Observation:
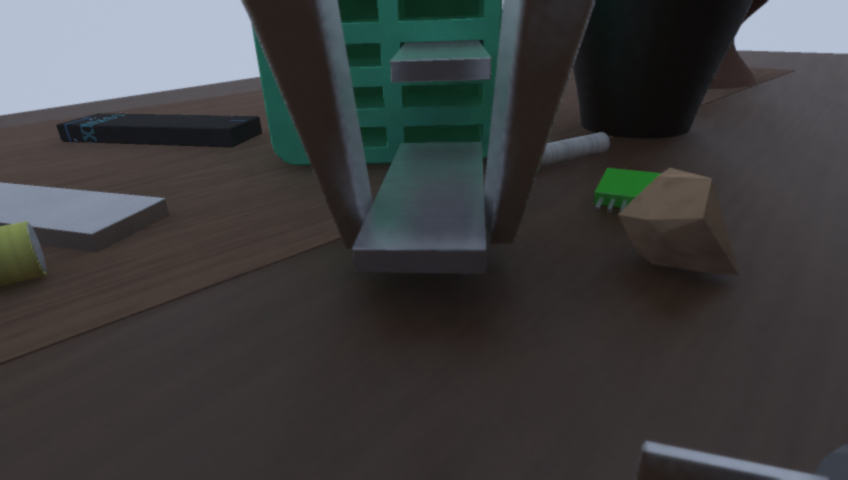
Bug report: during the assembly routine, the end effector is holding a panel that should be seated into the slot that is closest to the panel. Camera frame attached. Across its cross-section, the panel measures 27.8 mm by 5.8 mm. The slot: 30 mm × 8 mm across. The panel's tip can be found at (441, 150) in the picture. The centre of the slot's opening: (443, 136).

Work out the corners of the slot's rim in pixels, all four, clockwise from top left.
(404, 126), (482, 124), (481, 145), (405, 146)

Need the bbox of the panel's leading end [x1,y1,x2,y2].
[401, 141, 481, 159]

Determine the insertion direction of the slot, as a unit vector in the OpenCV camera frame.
[0.04, -0.43, 0.90]

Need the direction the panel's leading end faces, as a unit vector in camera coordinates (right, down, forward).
[0.09, -0.45, 0.89]

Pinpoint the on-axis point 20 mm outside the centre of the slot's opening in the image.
(443, 150)

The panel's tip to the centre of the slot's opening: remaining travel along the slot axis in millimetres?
Hard to tell when looking along the axis: roughly 19 to 40 mm. A look from the side would settle it.

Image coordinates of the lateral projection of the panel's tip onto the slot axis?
(442, 152)

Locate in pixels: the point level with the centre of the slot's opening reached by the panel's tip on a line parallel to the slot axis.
(441, 134)

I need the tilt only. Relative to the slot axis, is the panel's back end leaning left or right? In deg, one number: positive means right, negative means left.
-3

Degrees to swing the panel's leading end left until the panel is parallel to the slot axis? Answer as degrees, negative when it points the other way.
3

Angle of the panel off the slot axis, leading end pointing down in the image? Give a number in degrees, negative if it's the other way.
-1
